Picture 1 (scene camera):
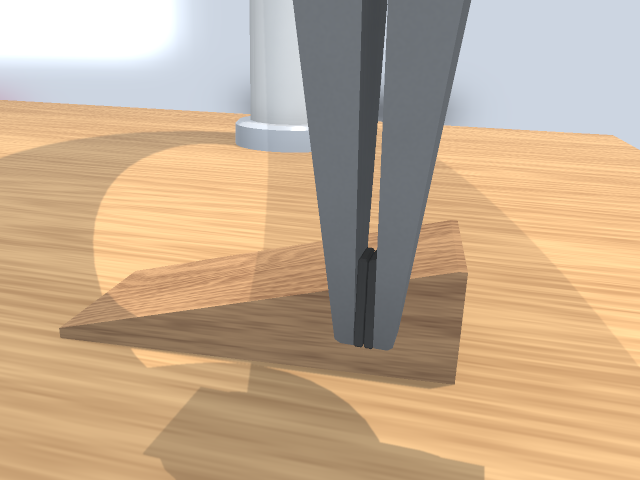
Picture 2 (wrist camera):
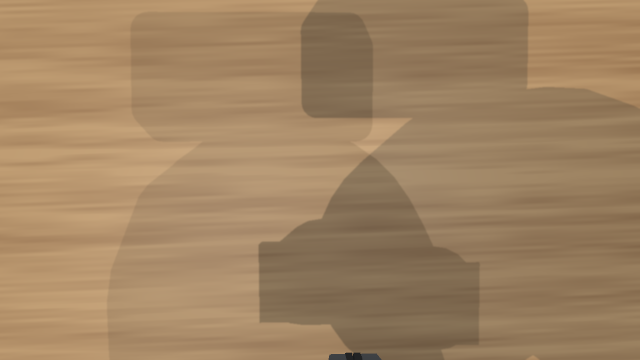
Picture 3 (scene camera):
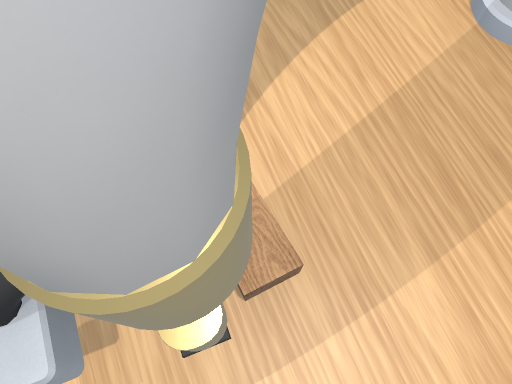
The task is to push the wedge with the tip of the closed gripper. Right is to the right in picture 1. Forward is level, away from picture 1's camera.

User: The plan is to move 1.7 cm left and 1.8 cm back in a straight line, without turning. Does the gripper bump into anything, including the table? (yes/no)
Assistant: no
